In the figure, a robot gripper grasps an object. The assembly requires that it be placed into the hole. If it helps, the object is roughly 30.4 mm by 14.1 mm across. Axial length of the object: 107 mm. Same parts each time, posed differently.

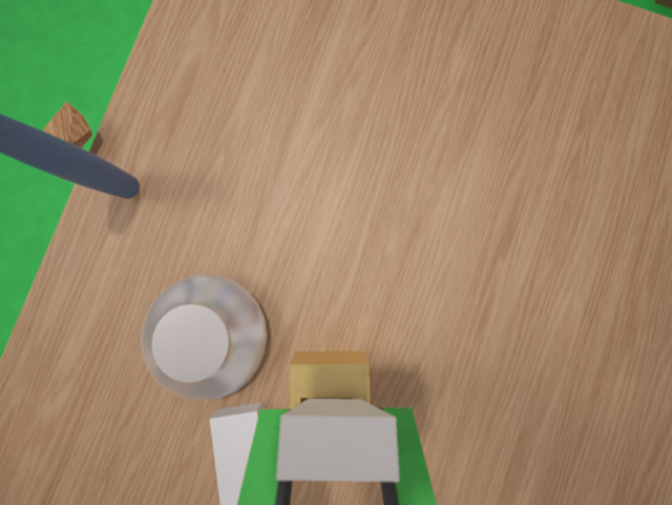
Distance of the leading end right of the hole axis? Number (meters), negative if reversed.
0.0046

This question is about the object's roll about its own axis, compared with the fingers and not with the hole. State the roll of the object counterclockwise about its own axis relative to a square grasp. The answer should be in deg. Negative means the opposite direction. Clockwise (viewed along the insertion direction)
-1.3

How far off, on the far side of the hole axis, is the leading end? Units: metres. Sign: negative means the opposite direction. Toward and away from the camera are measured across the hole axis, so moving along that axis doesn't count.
-0.0003

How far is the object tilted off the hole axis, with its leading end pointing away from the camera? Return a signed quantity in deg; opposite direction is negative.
18.9

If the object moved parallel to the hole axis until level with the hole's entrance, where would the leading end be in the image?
(334, 410)

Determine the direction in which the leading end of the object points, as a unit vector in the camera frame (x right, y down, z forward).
[-0.01, 0.39, 0.92]

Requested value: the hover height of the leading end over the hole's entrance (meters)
0.0033

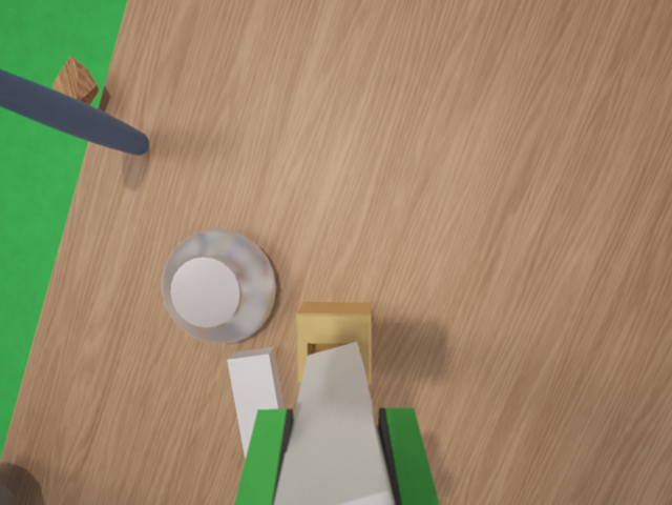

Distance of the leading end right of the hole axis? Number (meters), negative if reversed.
0.0030

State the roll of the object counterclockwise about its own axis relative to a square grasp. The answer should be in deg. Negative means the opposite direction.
15.5

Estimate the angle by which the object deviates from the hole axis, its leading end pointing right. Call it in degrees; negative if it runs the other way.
-3.5

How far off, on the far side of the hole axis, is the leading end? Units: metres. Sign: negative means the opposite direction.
-0.0025

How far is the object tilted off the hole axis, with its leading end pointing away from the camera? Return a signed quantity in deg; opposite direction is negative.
1.3

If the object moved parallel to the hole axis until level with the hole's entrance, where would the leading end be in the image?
(336, 351)

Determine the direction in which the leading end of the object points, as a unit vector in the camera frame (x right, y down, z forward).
[0.00, -0.06, 1.00]

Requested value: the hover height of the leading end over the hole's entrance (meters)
0.0125
